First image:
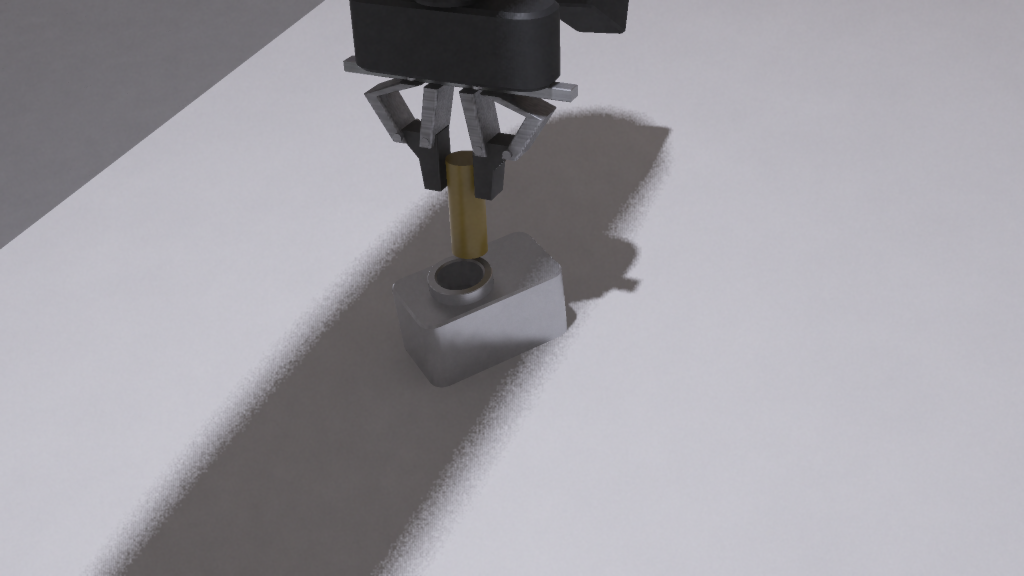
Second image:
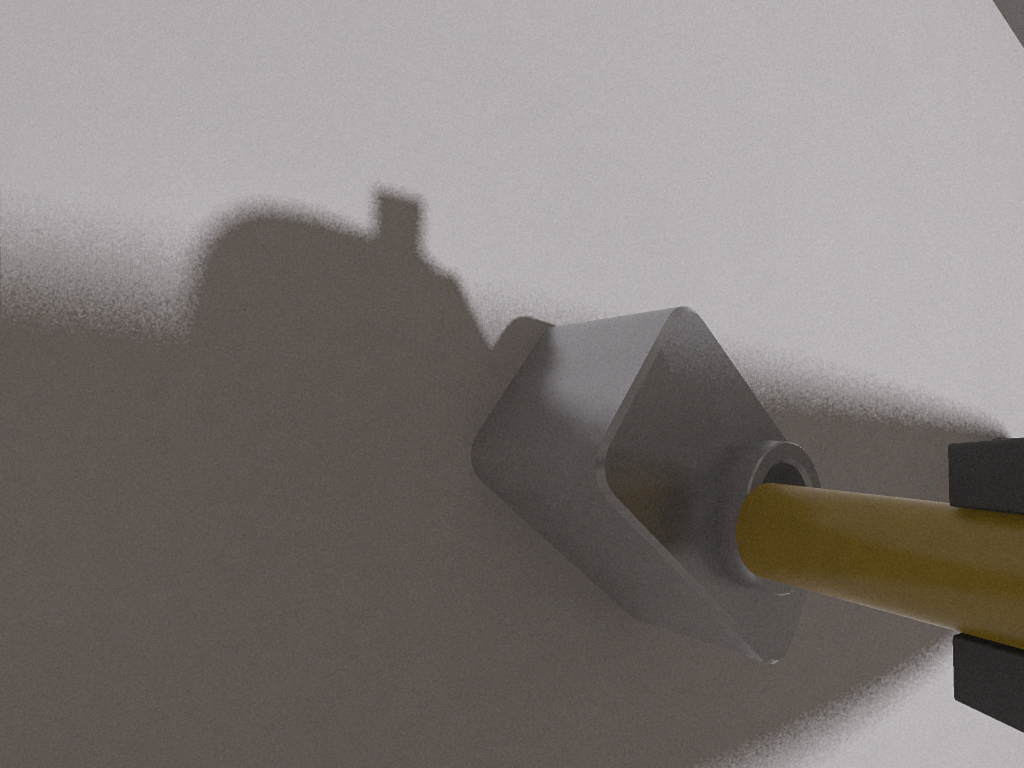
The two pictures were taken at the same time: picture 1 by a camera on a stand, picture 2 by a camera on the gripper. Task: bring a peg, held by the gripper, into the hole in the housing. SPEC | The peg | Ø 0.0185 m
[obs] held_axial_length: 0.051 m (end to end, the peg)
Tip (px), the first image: (469, 250)
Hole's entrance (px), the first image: (459, 274)
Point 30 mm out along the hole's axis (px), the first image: (451, 225)
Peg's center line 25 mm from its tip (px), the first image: (467, 206)
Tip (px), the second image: (768, 530)
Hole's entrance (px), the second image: (787, 517)
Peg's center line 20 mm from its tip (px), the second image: (866, 548)
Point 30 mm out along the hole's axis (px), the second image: (945, 538)
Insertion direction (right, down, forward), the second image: [-0.63, 0.04, 0.78]
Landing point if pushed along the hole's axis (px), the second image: (750, 527)
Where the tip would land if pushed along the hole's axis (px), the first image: (470, 256)

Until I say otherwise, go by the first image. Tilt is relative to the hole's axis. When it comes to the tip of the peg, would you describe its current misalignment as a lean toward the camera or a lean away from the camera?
Toward

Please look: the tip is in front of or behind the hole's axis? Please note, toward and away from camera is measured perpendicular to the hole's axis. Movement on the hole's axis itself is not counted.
Behind

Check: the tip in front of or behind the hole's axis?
Behind

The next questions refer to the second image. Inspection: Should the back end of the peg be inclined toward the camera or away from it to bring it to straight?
The back end should be inclined 9° away from the camera.

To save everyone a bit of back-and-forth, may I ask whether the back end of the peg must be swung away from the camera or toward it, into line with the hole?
Away
